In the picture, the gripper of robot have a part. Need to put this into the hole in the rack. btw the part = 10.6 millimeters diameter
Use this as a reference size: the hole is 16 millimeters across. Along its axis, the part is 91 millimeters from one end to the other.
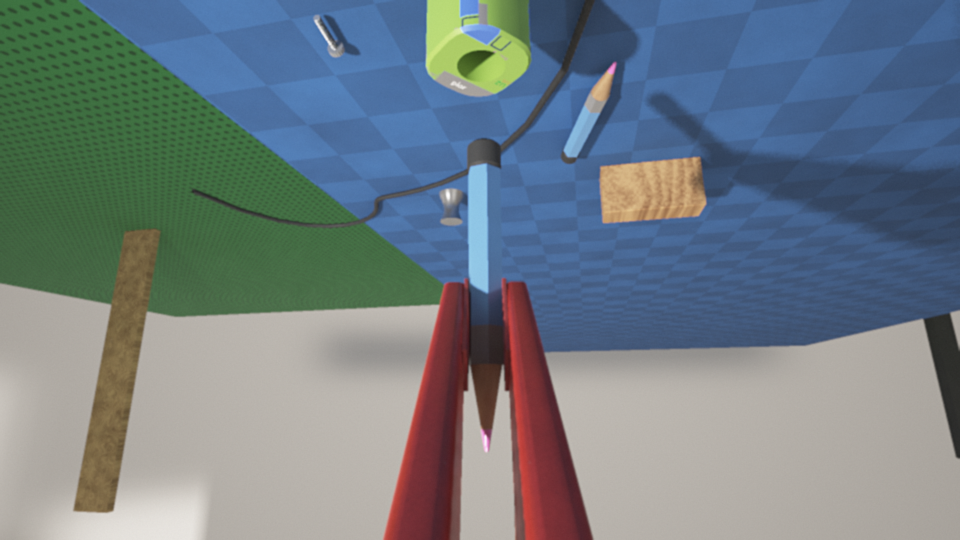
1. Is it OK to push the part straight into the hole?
Yes. It's lined up and straight, so slide it straight in.
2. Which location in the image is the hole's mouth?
x=481, y=66
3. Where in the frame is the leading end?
x=484, y=145
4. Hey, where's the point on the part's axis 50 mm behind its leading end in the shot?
x=485, y=301
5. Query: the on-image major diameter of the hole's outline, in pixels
49 px
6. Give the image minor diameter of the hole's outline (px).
32 px
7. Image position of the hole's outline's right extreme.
x=505, y=66
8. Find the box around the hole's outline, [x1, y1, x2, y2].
[456, 49, 505, 81]
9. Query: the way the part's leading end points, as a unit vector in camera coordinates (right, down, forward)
[-0.01, -0.97, 0.25]
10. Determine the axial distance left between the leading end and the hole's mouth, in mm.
28.3 mm
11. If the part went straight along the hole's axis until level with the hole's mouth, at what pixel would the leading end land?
x=483, y=67
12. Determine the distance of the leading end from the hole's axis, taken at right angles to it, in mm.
0.8 mm
